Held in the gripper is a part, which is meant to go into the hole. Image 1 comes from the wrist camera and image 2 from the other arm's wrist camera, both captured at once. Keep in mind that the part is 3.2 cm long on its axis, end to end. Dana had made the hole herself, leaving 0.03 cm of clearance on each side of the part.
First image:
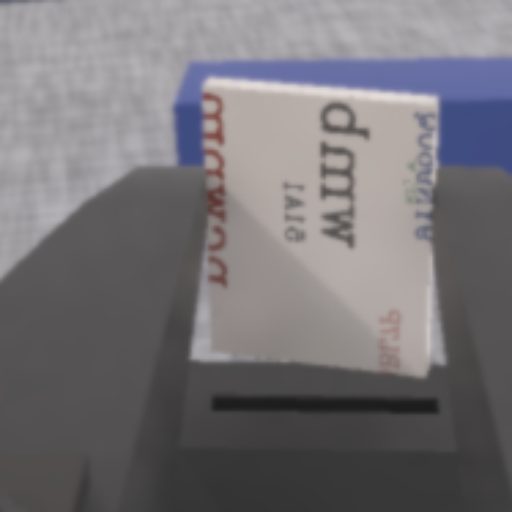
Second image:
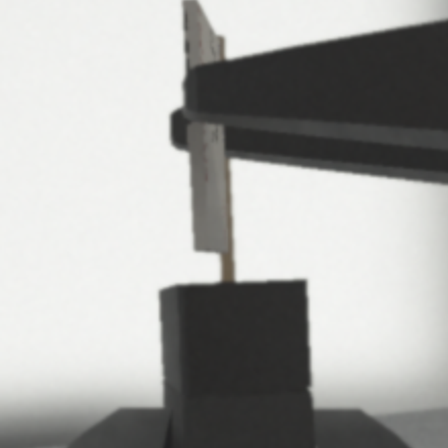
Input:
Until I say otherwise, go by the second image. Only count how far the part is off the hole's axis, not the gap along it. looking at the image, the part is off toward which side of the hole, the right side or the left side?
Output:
the left side
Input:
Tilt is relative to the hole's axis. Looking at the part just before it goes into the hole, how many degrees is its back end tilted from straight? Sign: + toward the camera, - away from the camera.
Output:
+2°
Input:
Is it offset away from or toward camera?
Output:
Toward
